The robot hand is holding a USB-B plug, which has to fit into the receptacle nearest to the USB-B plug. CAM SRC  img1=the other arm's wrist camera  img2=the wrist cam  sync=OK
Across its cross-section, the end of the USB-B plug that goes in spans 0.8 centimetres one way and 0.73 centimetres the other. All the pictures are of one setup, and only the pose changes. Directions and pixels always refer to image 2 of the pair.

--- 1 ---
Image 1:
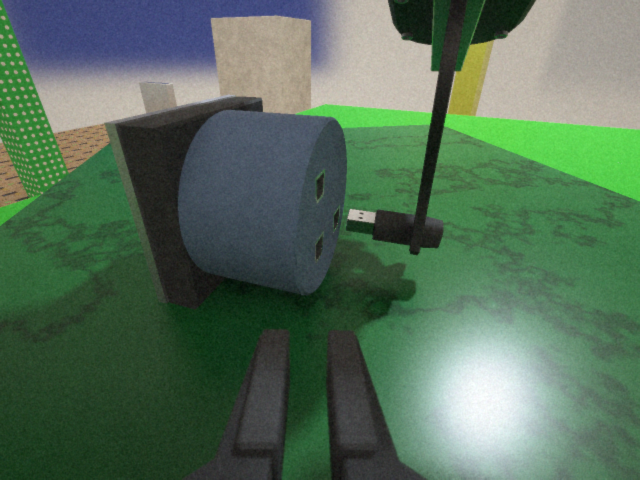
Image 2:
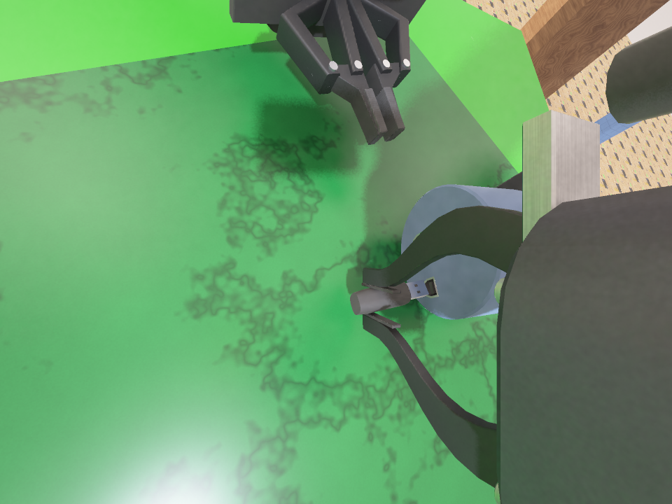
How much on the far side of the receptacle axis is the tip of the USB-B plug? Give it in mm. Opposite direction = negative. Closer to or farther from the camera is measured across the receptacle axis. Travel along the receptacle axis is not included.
-0.2

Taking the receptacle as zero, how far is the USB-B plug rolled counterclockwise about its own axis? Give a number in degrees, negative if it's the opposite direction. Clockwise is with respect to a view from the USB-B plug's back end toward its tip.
8

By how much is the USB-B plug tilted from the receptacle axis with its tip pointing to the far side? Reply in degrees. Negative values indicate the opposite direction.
-2

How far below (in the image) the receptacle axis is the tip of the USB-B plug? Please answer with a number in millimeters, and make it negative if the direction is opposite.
0.1
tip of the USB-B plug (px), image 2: [422, 288]
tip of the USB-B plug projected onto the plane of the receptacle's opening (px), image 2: [430, 288]
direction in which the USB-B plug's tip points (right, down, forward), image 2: [0.93, -0.13, 0.33]

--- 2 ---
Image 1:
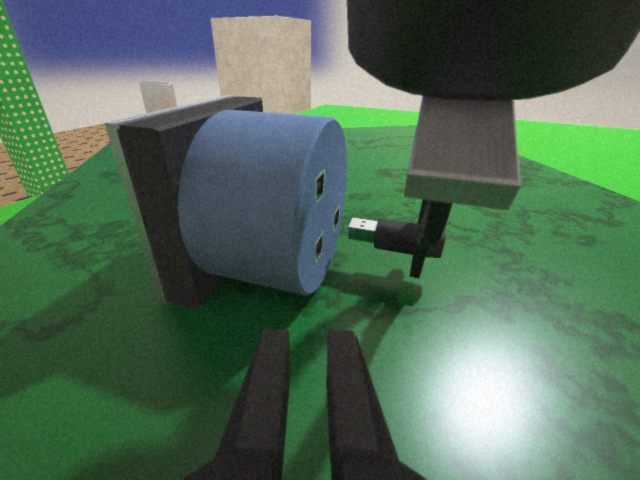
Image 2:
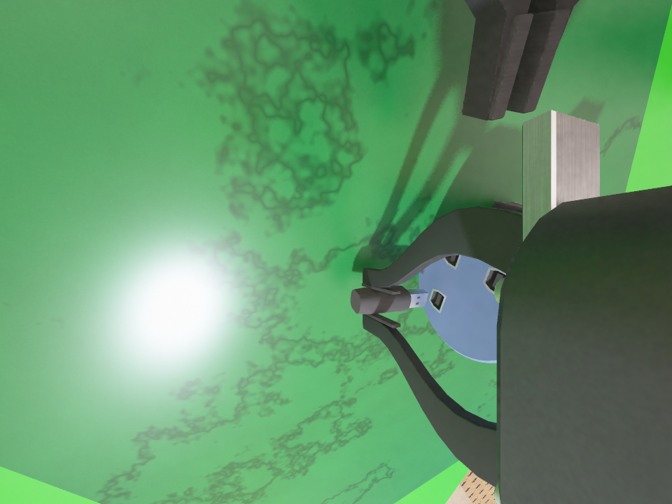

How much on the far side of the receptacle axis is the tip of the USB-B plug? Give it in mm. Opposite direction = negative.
3.0

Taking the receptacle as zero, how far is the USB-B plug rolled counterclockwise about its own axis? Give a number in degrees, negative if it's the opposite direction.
4

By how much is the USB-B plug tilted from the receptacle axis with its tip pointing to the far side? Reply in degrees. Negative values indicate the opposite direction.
0

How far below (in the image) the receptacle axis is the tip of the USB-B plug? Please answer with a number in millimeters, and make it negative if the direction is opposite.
-2.3
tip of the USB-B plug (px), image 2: [422, 296]
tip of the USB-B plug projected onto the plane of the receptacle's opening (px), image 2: [432, 295]
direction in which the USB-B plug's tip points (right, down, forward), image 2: [0.94, 0.00, 0.35]

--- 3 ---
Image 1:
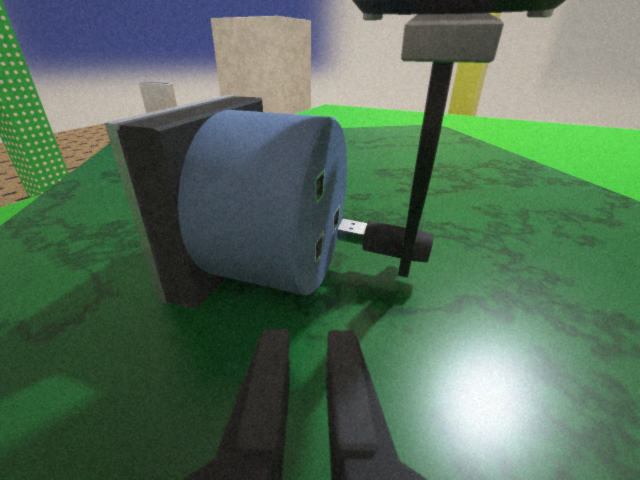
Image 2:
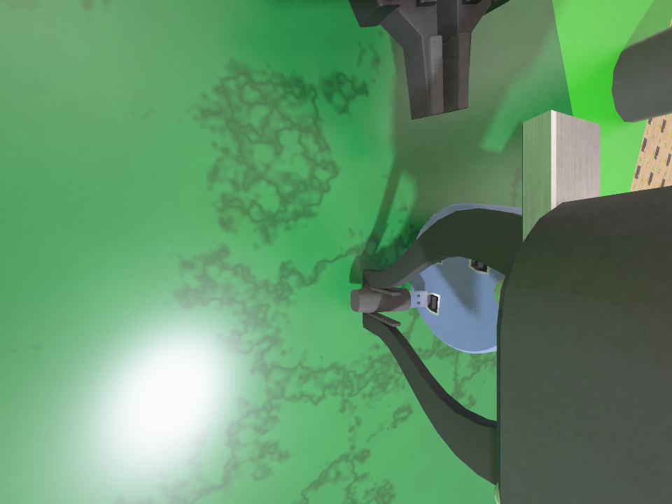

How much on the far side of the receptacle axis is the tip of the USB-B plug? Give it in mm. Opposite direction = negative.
3.9

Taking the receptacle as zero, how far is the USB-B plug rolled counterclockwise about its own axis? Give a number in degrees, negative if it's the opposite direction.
10

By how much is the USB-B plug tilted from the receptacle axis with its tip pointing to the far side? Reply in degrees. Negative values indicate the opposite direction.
-1

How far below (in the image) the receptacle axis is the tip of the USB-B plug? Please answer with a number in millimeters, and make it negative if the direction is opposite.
-2.7
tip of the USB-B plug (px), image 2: [423, 298]
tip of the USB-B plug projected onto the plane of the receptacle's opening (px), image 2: [426, 298]
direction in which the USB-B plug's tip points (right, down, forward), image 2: [0.95, 0.03, 0.32]
